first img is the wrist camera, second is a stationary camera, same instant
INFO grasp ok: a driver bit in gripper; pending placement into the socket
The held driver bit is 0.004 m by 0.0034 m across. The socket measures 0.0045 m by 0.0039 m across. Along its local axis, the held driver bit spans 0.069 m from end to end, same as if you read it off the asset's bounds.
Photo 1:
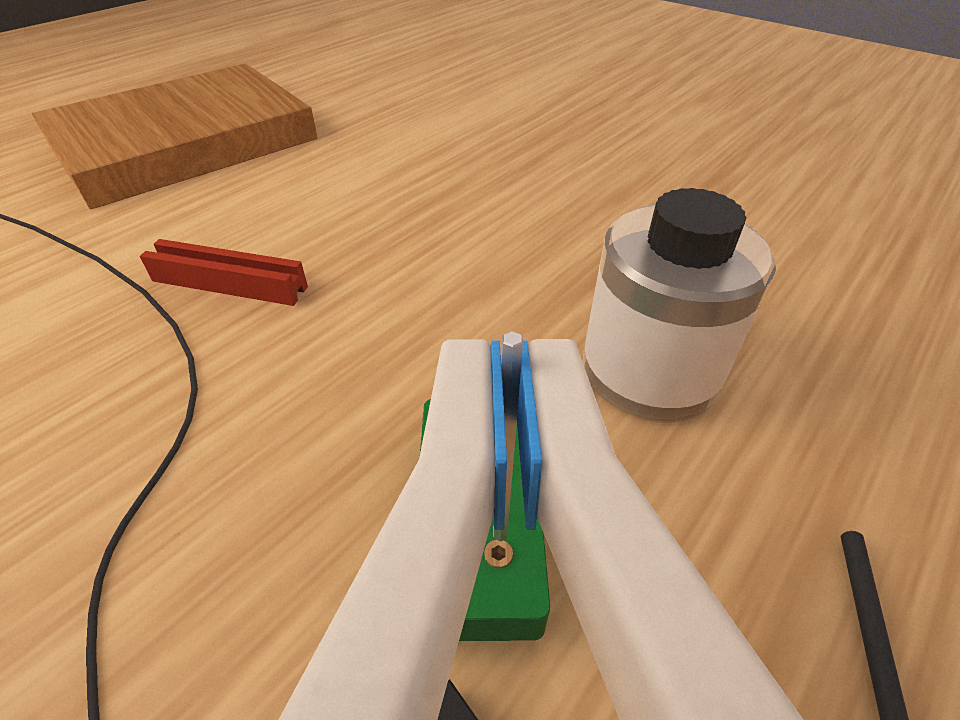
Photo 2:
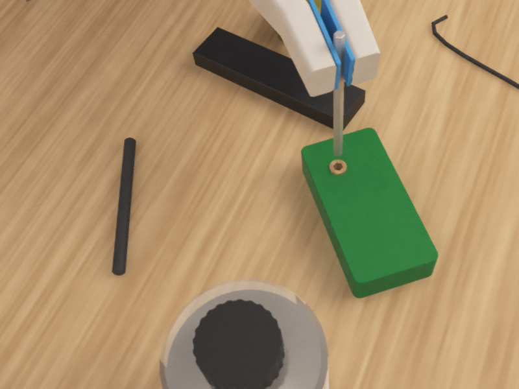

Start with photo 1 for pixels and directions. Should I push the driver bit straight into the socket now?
Yes. It's lined up and straight, so push it straight in.
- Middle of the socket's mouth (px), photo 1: (498, 552)
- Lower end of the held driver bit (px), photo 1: (500, 534)
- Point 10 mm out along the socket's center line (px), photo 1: (499, 535)
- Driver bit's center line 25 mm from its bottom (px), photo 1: (503, 481)
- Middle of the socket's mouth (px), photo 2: (338, 166)
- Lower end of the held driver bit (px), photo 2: (337, 153)
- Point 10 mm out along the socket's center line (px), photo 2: (338, 153)
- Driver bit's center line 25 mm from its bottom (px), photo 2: (338, 117)
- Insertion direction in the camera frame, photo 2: [0.10, 0.53, 0.84]
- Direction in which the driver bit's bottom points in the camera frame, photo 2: [0.10, 0.52, 0.85]
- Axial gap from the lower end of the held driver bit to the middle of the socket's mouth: 10 mm
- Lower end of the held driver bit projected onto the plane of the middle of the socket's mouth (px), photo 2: (337, 166)
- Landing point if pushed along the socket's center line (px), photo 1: (499, 552)
